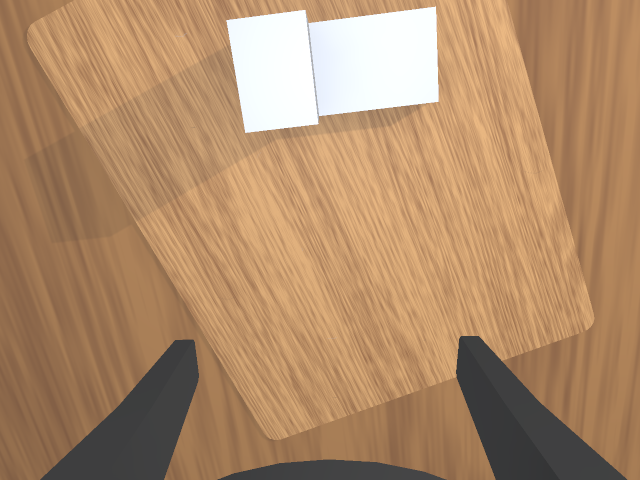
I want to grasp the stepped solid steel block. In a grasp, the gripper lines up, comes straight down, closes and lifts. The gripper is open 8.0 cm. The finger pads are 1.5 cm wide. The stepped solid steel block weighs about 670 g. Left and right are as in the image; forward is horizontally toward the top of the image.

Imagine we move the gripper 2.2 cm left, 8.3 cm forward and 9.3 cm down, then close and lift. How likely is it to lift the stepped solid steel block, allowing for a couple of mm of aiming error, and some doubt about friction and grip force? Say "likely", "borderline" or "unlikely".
likely

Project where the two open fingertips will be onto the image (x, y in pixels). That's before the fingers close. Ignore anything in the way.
(185, 74) and (367, 71)

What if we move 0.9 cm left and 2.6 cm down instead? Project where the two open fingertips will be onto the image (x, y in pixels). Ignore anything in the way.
(189, 316) and (410, 313)

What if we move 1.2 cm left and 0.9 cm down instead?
(168, 341) and (413, 338)

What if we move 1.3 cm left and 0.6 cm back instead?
(158, 374) and (414, 371)

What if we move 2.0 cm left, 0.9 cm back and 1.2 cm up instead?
(119, 408) and (395, 404)

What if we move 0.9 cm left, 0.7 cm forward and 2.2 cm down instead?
(185, 305) and (415, 301)

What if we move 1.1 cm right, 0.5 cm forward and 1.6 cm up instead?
(220, 377) and (515, 373)

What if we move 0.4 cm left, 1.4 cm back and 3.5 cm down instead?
(214, 336) and (419, 334)
